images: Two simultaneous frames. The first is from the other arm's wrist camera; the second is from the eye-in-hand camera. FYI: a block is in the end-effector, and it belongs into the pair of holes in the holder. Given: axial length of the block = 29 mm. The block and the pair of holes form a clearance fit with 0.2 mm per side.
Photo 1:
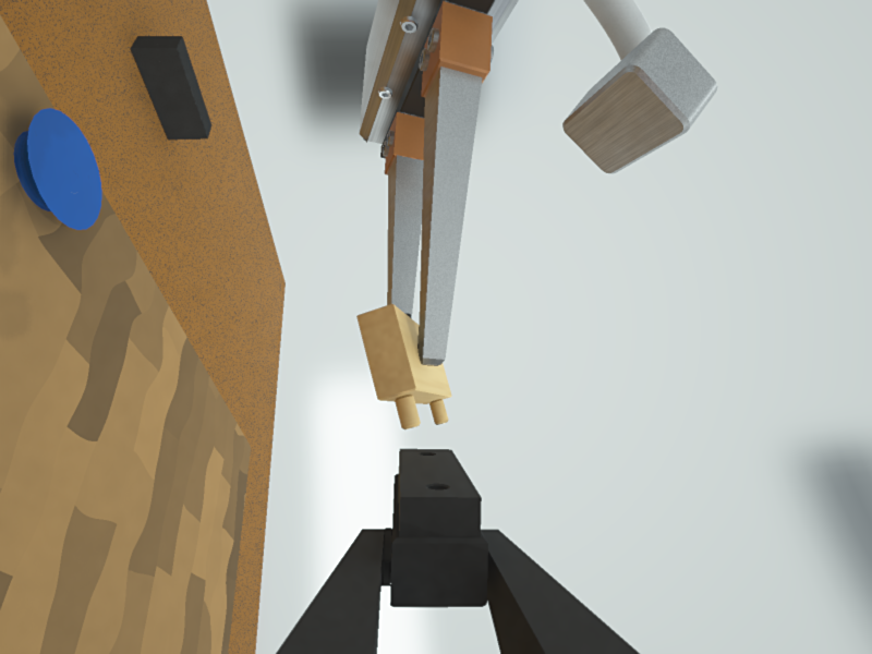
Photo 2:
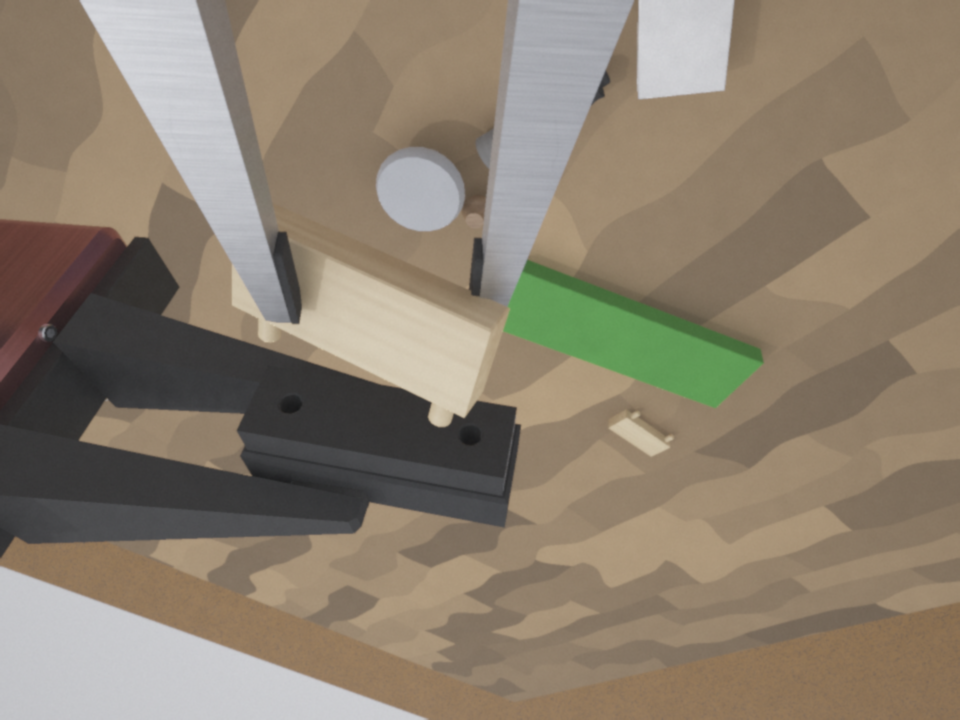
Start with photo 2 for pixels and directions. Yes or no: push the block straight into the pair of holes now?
No. Tilt the block's tail end 16° left and 10° towards the camera, pivoting on its leading end. Turn it 15° counterclockwise, as seen from its tail end. Move the block 3.7 mm right and 3.6 mm towards the camera. Then guide it straight in.
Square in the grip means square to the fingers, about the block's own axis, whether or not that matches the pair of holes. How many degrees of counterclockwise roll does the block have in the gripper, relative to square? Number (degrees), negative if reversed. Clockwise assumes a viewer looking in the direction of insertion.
-27
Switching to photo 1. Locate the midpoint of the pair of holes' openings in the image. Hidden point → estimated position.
(431, 467)
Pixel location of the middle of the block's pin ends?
(429, 425)
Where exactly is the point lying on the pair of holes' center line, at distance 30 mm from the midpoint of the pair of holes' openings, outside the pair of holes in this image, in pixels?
(434, 364)
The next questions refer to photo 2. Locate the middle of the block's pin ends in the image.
(352, 377)
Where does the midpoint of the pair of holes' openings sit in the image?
(379, 418)
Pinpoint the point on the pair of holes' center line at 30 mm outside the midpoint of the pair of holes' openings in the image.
(361, 335)
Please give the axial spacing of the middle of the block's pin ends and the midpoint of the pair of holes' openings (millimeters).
12.8
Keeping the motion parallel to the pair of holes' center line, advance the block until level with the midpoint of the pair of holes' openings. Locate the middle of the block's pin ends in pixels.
(360, 409)
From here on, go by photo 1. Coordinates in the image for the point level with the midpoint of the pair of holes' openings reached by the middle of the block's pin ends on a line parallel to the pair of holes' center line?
(427, 471)
